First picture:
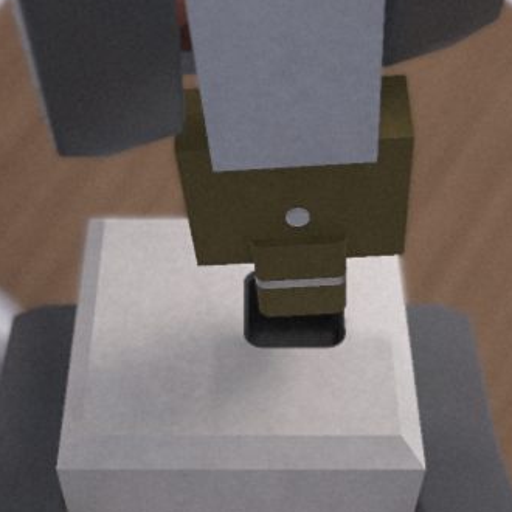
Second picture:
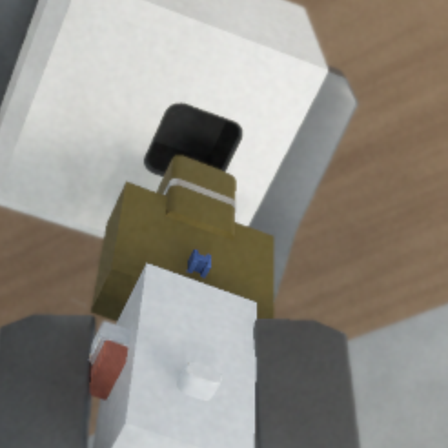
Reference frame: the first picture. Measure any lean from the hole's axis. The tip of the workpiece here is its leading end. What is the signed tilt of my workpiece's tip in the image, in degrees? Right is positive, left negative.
4°
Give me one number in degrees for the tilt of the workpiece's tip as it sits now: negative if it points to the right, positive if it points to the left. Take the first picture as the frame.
-4°
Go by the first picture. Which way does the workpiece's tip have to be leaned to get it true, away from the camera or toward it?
Toward
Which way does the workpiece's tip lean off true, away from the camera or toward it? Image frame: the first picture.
Away
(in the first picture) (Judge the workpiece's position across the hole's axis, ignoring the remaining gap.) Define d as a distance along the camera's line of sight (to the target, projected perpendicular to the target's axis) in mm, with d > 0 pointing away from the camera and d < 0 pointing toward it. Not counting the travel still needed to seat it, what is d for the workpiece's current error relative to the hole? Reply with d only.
-1.6
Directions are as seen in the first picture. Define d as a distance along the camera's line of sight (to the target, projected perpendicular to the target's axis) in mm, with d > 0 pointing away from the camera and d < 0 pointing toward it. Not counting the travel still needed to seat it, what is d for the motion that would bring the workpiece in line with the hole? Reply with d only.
1.6
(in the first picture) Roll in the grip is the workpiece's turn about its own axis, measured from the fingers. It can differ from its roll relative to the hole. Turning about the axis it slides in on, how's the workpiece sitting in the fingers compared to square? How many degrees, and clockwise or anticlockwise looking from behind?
21 degrees clockwise
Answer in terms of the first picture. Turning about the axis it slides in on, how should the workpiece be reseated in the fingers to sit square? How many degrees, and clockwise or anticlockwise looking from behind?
21 degrees anticlockwise
